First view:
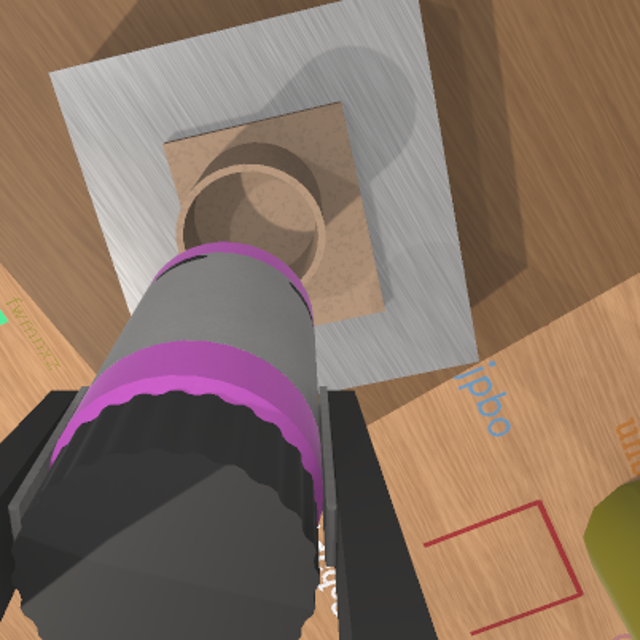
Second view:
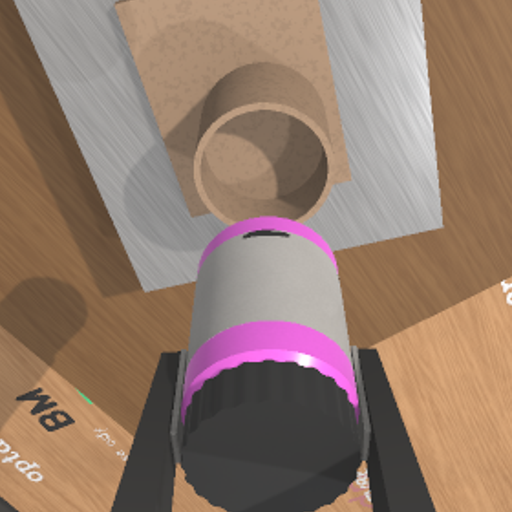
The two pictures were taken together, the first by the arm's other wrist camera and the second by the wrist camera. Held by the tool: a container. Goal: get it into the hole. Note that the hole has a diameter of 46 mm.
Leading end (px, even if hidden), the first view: (228, 319)
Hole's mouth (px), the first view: (250, 237)
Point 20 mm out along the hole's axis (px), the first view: (245, 258)
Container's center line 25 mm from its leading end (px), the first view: (214, 376)
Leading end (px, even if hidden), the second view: (267, 274)
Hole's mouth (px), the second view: (264, 172)
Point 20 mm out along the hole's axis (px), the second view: (264, 199)
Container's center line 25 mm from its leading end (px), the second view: (268, 328)
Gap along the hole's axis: 63.2 mm
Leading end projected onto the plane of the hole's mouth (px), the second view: (265, 175)
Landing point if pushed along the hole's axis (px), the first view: (249, 234)
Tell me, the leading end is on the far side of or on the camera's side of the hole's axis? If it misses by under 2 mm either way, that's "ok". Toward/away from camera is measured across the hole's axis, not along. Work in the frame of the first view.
ok
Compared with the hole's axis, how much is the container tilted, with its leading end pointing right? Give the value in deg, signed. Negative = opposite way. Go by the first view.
0
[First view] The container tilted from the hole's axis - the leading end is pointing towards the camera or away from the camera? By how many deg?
0°
